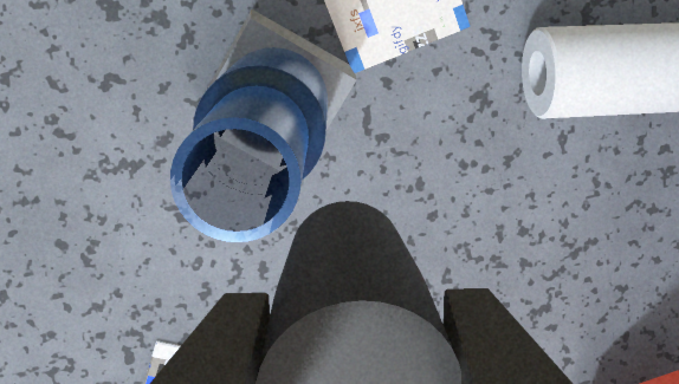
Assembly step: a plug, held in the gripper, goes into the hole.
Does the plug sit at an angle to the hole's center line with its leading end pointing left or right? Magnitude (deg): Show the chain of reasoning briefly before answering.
Leading end at [346, 253]
30 mm back along its center line: [354, 341]
If it were straight, that would be at [349, 339]
The difference has a component of 5.4 px right
At about 7.01 px/mm, that's 5.4 / 7.01 = 0.8 mm
Its tail end leans asin(0.8 / 30) = 2° that way, so its leading end points left
Final answer: 2 deg left
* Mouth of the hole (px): [235, 180]
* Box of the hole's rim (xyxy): [182, 129, 288, 231]
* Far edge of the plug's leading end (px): [334, 303]
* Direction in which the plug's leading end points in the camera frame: [-0.05, -0.20, 0.98]
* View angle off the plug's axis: 24 deg
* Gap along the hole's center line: 35.3 mm
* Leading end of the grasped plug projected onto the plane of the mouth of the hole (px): [344, 192]
